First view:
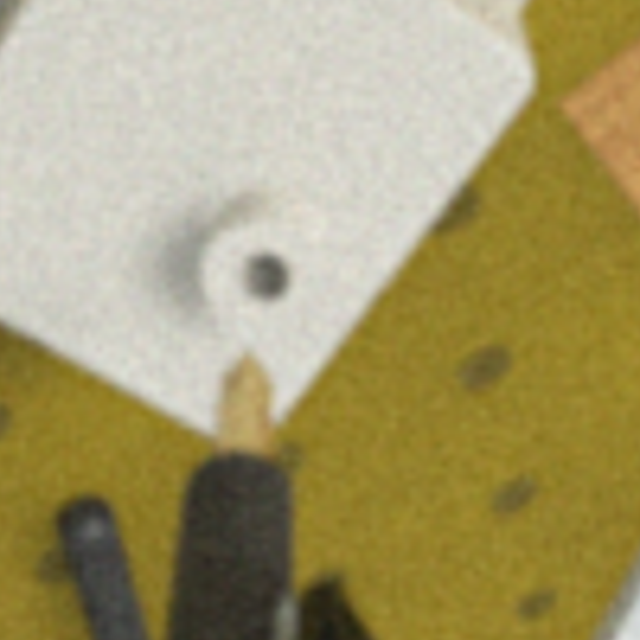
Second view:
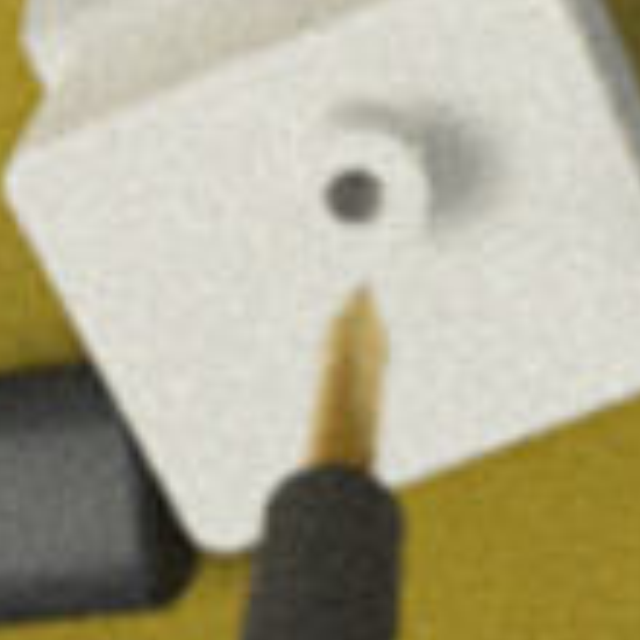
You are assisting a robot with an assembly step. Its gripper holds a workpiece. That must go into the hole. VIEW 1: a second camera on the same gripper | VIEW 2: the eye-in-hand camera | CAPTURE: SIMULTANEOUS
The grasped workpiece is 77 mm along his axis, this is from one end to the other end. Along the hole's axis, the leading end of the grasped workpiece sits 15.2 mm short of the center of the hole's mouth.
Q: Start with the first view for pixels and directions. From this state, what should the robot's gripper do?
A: Swing the workpiece's tail end 5 deg away from the camera, pivoting on its tip. Move the workpiece 0.9 mm right. Then push it straight in.
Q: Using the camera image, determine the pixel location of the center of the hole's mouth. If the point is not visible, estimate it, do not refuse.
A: [264, 277]
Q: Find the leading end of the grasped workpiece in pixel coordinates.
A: [248, 352]
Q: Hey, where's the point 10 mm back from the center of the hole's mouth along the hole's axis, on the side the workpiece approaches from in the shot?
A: [260, 325]
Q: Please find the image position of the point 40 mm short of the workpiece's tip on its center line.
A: [233, 578]
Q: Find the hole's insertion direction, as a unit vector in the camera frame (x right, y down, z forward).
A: [-0.02, -0.57, 0.82]
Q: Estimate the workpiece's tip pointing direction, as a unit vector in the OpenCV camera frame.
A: [-0.04, -0.50, 0.87]
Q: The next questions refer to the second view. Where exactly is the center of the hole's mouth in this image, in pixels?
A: [355, 197]
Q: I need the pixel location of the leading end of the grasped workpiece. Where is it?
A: [363, 285]
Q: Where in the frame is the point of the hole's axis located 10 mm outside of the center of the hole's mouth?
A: [354, 249]
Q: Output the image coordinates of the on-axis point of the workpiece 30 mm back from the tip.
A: [331, 543]
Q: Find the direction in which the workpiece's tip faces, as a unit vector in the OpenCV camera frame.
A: [0.05, -0.36, 0.93]
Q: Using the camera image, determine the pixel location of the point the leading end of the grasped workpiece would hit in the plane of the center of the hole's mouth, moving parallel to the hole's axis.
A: [364, 203]
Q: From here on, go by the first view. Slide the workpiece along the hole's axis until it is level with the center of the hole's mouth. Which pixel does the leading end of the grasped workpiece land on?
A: [255, 276]
